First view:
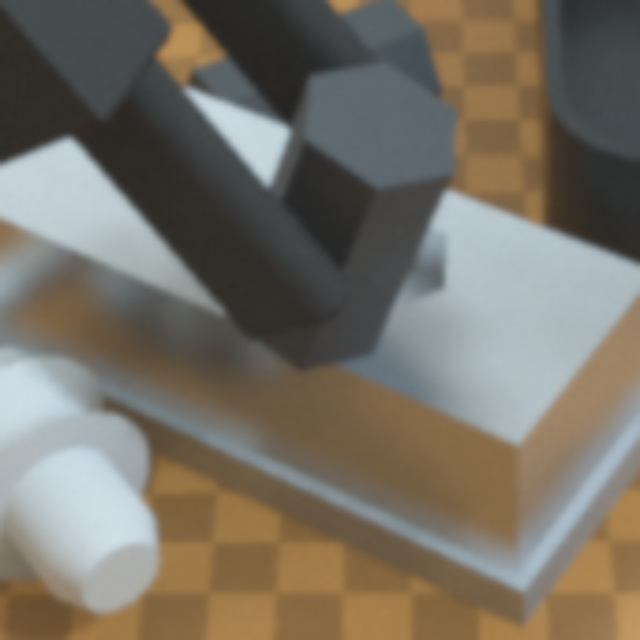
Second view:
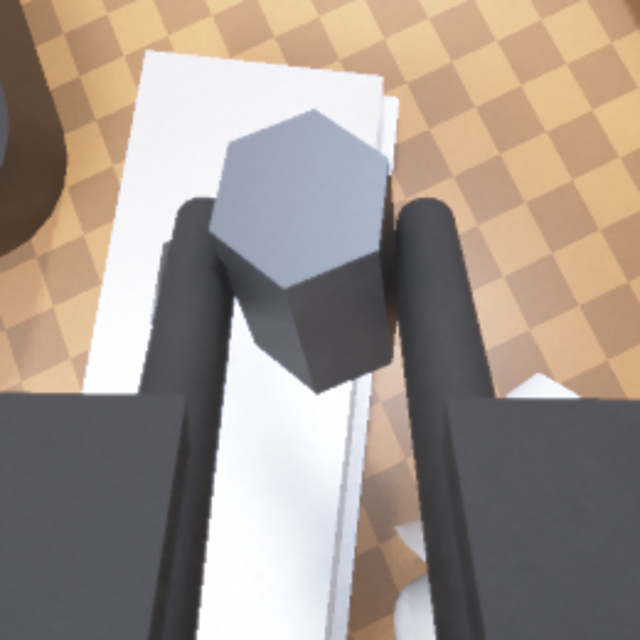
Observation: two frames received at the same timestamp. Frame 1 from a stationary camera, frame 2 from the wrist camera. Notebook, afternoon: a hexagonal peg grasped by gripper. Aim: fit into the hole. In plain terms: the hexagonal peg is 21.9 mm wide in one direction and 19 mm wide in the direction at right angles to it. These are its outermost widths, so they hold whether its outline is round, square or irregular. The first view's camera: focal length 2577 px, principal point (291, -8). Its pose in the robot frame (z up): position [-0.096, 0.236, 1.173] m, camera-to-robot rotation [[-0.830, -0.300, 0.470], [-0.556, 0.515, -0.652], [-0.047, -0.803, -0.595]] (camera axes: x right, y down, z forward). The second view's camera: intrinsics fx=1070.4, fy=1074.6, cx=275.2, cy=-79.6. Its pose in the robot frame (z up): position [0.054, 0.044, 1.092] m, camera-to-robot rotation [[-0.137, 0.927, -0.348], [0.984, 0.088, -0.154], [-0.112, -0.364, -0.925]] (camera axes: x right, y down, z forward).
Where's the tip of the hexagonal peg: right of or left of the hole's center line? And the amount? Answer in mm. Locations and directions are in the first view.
Left, 9.8 mm
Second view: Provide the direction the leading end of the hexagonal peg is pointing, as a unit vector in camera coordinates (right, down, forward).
[0.12, 0.64, 0.76]
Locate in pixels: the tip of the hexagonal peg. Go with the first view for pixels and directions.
(305, 307)
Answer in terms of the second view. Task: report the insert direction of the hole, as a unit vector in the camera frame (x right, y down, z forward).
[0.11, 0.36, 0.92]
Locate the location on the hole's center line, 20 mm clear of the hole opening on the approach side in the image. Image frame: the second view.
(196, 285)
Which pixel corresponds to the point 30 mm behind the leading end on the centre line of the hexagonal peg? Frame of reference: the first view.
(366, 160)
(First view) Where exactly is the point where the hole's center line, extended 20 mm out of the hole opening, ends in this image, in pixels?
(371, 148)
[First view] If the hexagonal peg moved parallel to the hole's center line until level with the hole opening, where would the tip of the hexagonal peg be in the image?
(306, 327)
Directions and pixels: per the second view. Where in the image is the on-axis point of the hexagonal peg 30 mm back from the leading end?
(306, 220)
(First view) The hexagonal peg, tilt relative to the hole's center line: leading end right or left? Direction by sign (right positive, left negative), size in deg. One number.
-17
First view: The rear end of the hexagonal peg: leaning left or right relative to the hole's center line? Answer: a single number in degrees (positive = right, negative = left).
17
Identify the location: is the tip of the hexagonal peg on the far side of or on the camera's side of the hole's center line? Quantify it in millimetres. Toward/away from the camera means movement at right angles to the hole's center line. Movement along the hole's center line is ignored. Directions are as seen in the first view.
Camera's side, 12.6 mm
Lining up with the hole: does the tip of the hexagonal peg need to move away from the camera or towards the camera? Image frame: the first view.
Away
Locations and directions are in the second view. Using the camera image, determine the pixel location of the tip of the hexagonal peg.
(328, 313)
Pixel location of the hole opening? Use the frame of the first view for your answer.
(375, 259)
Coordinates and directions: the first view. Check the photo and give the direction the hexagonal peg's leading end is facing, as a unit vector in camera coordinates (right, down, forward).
[-0.25, 0.70, 0.67]
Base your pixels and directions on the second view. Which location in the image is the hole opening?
(221, 292)
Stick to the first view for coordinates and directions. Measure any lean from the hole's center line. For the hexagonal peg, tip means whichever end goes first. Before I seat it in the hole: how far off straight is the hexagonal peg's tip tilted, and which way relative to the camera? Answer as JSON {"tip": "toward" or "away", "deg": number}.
{"tip": "away", "deg": 8}
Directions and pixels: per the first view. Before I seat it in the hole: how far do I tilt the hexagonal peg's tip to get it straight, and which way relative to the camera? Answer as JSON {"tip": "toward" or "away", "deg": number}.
{"tip": "toward", "deg": 8}
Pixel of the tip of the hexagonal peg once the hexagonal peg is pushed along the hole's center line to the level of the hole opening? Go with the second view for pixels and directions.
(330, 314)
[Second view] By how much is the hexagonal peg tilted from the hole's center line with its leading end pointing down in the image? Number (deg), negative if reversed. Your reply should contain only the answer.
19
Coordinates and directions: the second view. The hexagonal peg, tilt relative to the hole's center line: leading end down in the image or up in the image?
Down
